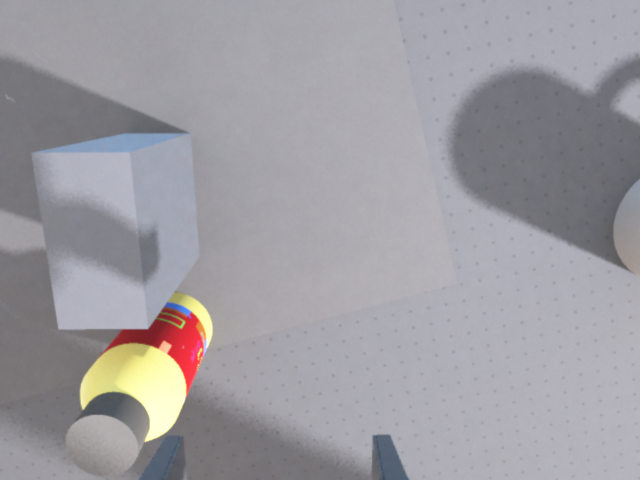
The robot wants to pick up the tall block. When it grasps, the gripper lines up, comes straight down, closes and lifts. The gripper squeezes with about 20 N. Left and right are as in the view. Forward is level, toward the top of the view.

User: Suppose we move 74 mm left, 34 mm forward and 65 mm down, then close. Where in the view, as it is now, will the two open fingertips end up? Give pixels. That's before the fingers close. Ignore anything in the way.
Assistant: (21, 264) and (157, 264)

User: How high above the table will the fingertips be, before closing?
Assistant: 96 mm

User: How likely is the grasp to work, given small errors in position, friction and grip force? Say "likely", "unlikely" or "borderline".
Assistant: unlikely

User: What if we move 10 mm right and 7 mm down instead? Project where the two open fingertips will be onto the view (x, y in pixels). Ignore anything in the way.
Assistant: (225, 443) and (403, 442)

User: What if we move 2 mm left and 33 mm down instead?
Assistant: (204, 391) and (355, 391)

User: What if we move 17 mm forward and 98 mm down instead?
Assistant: (236, 275) and (349, 274)

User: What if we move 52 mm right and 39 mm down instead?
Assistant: (367, 381) and (513, 381)

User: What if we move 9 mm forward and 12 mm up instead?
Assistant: (170, 464) and (378, 463)

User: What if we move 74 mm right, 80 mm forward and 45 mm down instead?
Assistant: (440, 140) and (600, 140)
